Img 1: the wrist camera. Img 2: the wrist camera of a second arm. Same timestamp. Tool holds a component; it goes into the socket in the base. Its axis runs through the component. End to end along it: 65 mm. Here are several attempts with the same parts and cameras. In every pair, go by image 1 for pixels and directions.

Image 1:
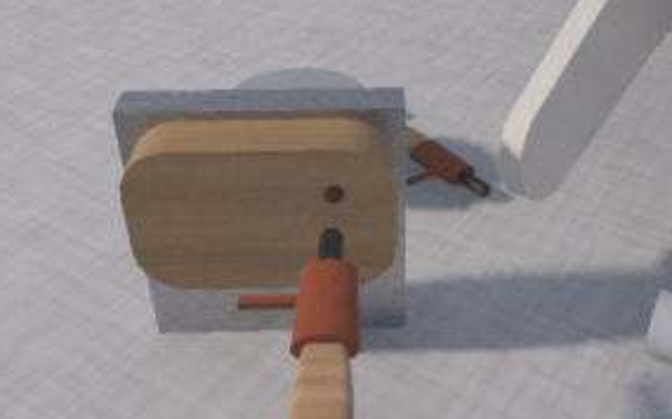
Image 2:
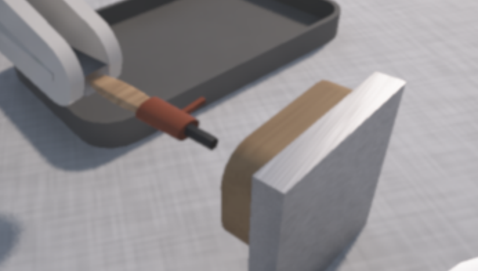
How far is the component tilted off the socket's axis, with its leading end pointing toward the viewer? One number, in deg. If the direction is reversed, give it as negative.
0
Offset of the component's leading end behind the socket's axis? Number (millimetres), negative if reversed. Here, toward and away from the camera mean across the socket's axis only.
0.0

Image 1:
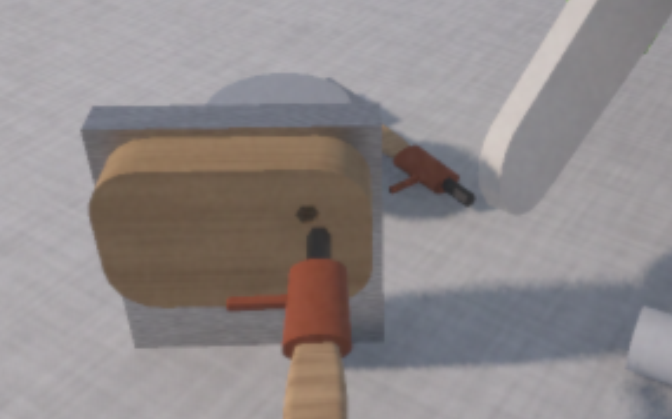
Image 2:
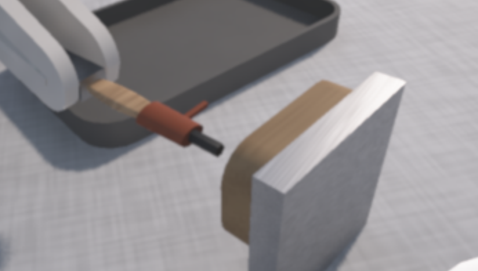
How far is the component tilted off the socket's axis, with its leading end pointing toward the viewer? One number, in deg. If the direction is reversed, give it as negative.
-1
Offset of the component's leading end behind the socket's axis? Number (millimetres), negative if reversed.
-1.7
